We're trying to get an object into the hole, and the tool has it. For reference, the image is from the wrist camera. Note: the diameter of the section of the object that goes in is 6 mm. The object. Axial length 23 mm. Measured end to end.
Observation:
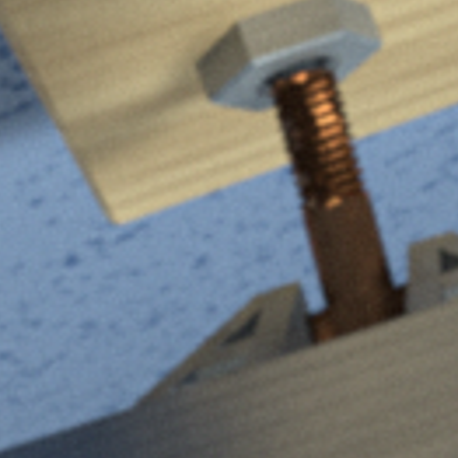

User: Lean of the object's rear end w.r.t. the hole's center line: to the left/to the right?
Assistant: left

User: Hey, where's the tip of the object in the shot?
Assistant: [302, 80]

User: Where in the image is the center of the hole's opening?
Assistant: [299, 76]

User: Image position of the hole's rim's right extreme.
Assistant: [334, 62]

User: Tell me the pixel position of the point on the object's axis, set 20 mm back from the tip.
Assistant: [367, 320]

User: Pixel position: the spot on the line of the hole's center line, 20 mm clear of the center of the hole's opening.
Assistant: [382, 307]

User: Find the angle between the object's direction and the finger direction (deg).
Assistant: 62 deg

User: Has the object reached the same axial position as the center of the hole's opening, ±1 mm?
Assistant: yes

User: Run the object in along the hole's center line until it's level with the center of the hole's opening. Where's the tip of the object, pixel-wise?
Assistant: [300, 75]

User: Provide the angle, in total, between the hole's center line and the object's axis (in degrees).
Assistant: 6 deg
